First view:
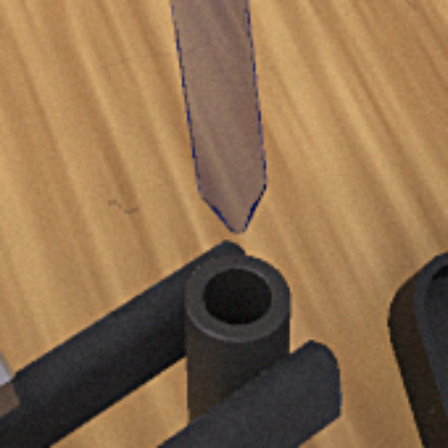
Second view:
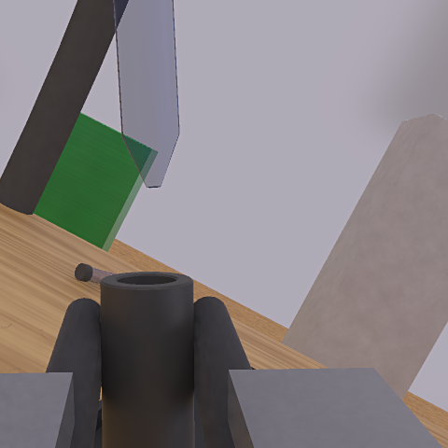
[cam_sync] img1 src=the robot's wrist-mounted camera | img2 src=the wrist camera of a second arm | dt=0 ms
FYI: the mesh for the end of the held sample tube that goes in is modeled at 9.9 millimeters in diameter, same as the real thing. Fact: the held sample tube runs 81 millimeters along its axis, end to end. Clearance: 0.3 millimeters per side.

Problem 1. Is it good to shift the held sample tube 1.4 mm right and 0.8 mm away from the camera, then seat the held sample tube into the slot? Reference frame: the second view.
No. That move goes the wrong way. Swing the held sample tube's tail end 2.6° right and 4.4° away from the camera, pivoting on its tip. Move the held sample tube 1.4 mm left and 0.8 mm away from the camera. Then push it straight in.
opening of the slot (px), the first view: (237, 294)
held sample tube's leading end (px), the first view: (238, 227)
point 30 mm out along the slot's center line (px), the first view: (237, 147)
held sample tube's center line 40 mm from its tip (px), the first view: (209, 5)
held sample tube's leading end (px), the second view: (153, 187)
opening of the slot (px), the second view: (146, 278)
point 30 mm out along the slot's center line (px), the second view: (144, 106)
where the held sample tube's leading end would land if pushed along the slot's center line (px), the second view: (154, 279)
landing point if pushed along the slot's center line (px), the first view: (238, 303)
